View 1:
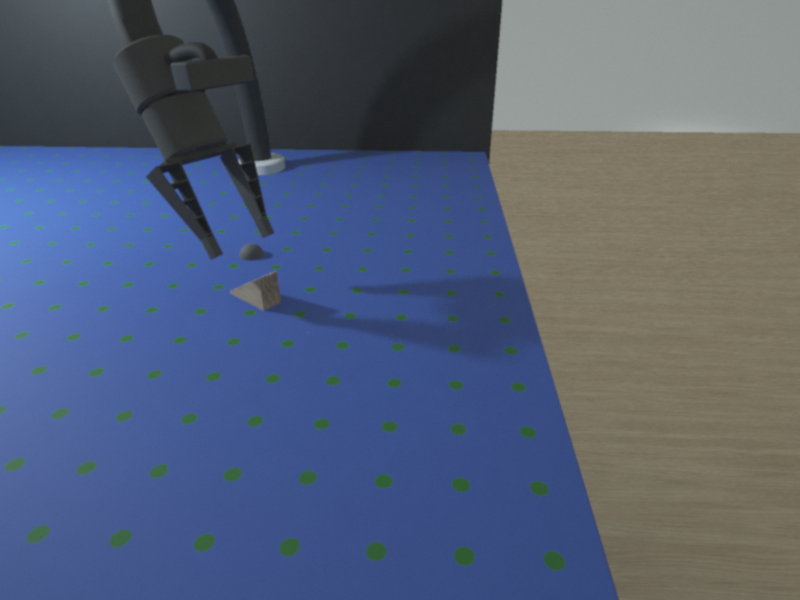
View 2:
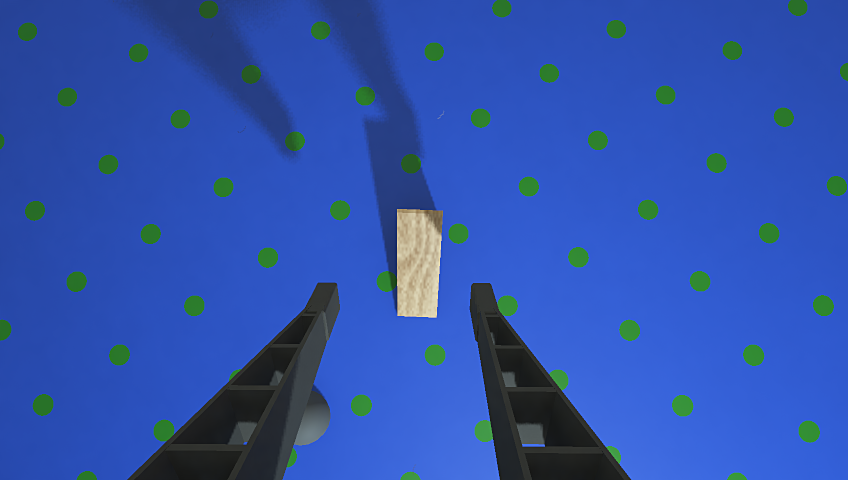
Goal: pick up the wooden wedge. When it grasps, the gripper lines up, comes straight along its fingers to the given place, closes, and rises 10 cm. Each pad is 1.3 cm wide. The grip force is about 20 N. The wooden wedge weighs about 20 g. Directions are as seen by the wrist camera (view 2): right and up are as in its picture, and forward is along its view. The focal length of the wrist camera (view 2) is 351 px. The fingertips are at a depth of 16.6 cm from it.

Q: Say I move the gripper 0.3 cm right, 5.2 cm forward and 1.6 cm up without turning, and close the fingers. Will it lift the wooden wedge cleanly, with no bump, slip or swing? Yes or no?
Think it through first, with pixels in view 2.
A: Open fingertips: (363, 256) and (463, 256)
Their height above the table: 0.9 cm
Way in: clear.
The fingers overlap it by 1.4 cm from their tips.
Width at the pads: 2.4 cm
Once gripped, the pads press on it head-on.
Weight: about 20 g
Center of mass: (419, 252)
The pads can hold that.
Answer: Yes
